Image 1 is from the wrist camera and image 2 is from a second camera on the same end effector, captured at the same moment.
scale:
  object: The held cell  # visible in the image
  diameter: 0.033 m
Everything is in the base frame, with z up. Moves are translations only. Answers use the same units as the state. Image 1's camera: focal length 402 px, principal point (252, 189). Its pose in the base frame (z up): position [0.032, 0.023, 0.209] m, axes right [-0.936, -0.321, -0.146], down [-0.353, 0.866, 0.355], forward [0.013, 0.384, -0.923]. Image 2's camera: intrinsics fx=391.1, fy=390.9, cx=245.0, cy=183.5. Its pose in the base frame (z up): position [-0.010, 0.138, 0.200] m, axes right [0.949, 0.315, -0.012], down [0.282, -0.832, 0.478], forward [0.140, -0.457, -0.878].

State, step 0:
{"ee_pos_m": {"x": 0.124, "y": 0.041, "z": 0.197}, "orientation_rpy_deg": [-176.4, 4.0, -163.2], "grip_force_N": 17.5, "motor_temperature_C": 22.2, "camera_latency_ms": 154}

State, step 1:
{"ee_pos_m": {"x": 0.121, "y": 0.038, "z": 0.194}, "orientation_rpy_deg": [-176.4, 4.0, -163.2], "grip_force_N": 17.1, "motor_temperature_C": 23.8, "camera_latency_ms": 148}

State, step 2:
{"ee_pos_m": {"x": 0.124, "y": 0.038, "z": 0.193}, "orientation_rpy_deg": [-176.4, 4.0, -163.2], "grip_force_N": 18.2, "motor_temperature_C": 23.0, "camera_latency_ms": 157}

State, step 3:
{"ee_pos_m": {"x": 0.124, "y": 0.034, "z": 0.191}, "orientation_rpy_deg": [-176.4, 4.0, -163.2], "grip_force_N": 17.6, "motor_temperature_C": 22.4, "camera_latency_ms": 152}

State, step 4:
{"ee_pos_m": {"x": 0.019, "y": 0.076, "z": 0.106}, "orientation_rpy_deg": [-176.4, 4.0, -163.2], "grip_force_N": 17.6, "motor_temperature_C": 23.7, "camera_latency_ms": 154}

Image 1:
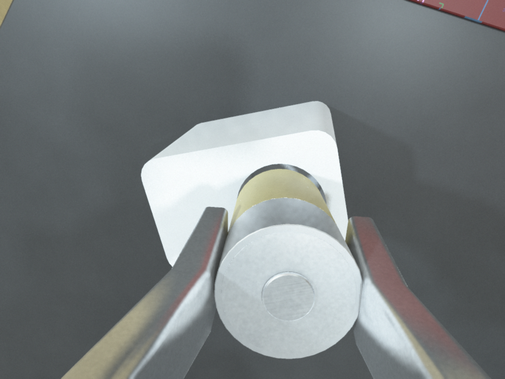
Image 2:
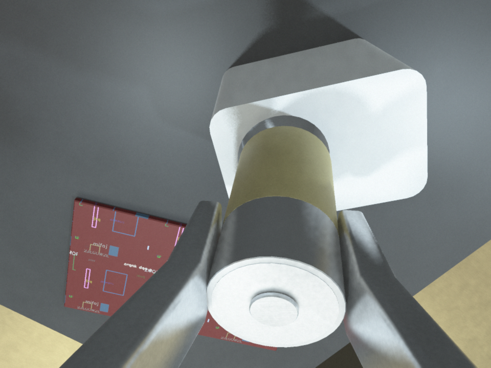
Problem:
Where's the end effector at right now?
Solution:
{"x": 0.019, "y": 0.076, "z": 0.106}
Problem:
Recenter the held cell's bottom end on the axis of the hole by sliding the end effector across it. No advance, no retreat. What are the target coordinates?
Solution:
{"x": 0.019, "y": 0.076, "z": 0.106}
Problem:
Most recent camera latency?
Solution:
154 ms
